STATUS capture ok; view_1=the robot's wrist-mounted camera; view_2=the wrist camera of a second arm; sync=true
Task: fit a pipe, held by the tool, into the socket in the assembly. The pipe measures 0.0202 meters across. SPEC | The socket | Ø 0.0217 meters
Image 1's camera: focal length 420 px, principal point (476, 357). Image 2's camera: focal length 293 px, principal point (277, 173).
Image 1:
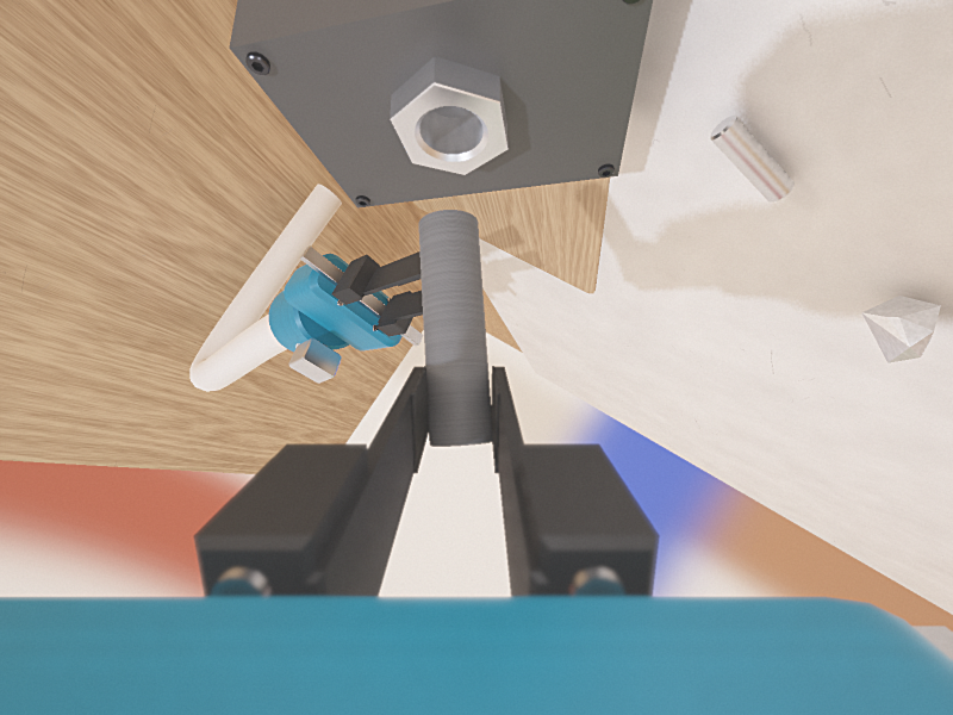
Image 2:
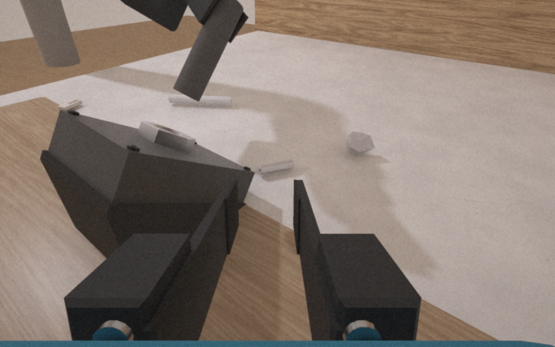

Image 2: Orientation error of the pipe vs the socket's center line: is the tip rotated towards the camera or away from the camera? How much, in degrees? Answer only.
3° away
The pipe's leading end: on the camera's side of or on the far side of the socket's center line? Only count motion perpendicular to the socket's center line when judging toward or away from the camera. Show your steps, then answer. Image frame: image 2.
Image 2: tip at (186, 95), socket at (170, 130)
Image 1: tip at (448, 224), socket at (451, 136)
Let g be the gap along the axis, d the offset away from image 2's camera, and s the offset to the right in image 2
s ≈ 2.5 mm
In image 2 it looks 28.4 mm out along the axis: 0.99 g + 0.1 d = 28.4
In image 1 it looks 26.6 mm out along the axis: 0.75 g - 0.6 d + 0.28 s = 26.6
Solving: g = 29.3 mm, d = -6.5 mm
Answer: camera's side
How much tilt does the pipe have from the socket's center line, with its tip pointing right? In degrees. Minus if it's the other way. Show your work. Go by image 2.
Tip at (186, 95)
50 mm back along its center line: (216, 31)
If it were straight, that would be at (209, 28)
The difference has a component of 7.7 px right
At about 1.5 px/mm, that's 7.7 / 1.5 = 5.1 mm
Its back end leans asin(5.1 / 50) = 6° that way, so its tip points left
Answer: -6
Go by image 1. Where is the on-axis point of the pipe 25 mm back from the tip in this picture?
(452, 295)
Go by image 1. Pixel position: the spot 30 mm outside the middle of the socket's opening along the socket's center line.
(450, 214)
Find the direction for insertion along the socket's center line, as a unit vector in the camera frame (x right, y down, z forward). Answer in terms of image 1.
[0.00, -0.97, 0.24]
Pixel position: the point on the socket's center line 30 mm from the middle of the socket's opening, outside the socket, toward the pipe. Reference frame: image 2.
(183, 92)
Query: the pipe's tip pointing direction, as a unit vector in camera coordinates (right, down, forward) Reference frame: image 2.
[-0.47, 0.87, 0.12]
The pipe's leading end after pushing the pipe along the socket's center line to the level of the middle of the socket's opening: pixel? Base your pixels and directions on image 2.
(173, 132)
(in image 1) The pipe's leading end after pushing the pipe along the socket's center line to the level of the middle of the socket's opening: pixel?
(449, 151)
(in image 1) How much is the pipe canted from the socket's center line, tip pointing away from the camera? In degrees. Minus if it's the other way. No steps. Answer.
-5
